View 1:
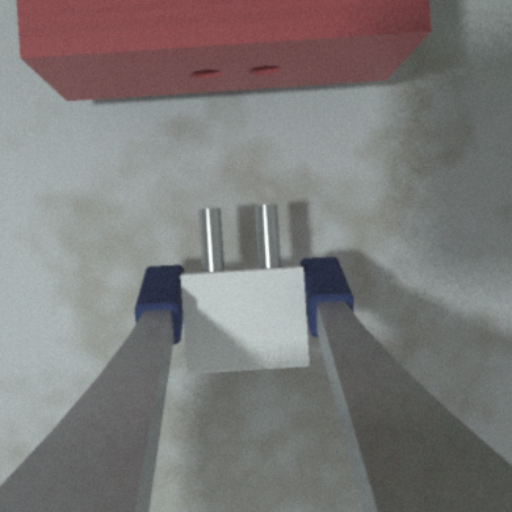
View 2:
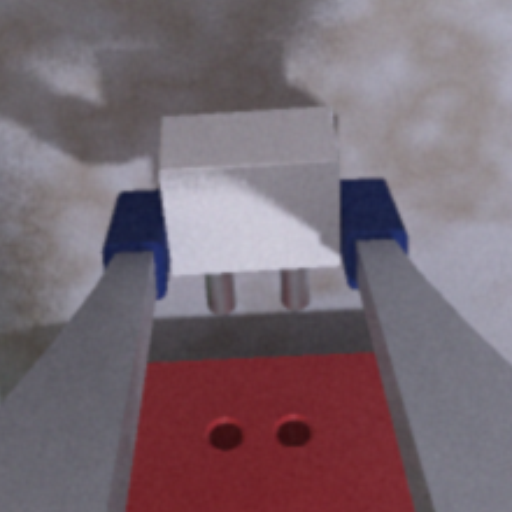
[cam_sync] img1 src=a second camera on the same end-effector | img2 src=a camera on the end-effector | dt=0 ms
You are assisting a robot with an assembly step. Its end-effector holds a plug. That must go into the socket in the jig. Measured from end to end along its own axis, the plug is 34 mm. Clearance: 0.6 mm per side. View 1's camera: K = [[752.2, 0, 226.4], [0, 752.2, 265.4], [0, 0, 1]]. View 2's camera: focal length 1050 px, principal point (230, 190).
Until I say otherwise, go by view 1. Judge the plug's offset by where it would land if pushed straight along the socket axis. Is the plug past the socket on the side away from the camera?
Yes

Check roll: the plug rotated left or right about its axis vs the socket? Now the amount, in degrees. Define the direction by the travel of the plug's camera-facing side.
Left, 1 deg

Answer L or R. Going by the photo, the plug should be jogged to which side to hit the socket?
R

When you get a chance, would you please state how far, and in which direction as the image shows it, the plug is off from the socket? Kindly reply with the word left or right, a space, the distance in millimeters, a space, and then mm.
left 1.4 mm
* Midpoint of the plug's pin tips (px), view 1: (237, 207)
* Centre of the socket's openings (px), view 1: (235, 72)
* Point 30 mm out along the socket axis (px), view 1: (245, 219)
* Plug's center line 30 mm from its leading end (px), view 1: (246, 348)
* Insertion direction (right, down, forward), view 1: [-0.06, -1.00, -0.02]
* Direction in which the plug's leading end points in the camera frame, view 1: [-0.06, -1.00, -0.02]
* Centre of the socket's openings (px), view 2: (259, 432)
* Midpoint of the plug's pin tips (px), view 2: (258, 302)
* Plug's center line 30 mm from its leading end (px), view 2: (248, 157)
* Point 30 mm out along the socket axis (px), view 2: (250, 314)
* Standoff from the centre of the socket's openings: 27.2 mm
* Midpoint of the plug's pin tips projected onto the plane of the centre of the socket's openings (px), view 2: (266, 408)
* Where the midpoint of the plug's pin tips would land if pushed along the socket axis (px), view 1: (229, 78)
